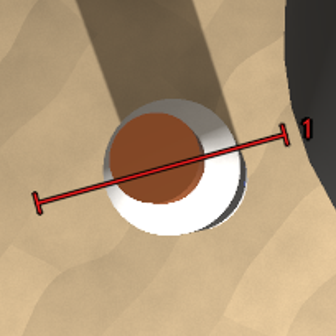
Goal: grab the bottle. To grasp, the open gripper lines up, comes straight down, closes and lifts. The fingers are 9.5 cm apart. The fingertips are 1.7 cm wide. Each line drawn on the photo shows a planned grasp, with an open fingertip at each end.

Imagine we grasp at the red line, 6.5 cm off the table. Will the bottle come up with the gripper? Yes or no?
Yes
